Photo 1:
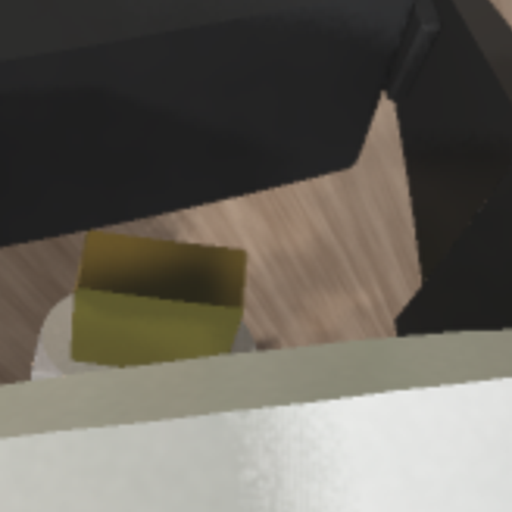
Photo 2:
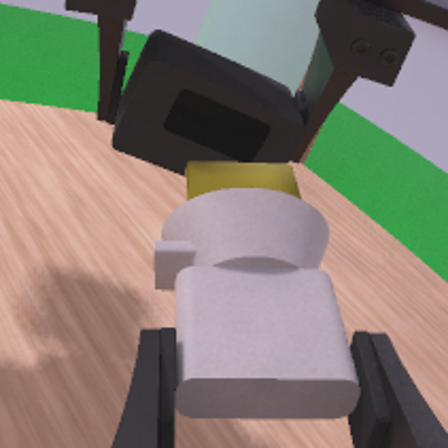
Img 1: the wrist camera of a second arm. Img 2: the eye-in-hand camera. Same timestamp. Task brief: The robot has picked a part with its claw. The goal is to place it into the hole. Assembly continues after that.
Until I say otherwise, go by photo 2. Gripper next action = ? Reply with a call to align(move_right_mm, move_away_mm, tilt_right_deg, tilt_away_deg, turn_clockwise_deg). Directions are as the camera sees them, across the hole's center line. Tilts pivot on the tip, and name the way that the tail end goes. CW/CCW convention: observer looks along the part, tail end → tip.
align(-3.2, -0.7, 0, 0, 24)
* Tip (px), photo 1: (163, 268)
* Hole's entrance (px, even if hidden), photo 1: (160, 136)
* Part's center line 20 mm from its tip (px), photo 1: (151, 333)
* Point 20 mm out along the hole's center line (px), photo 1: (146, 229)
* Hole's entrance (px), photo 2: (217, 127)
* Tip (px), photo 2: (237, 181)
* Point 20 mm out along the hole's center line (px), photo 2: (221, 161)
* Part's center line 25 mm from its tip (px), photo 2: (247, 241)
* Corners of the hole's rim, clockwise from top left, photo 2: (182, 86), (273, 127), (249, 165), (160, 128)
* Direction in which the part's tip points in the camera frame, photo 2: [0.02, -0.72, 0.70]
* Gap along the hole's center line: 29.7 mm
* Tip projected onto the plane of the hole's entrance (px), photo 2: (229, 128)
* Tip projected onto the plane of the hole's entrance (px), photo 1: (186, 138)
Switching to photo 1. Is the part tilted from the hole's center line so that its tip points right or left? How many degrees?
0°
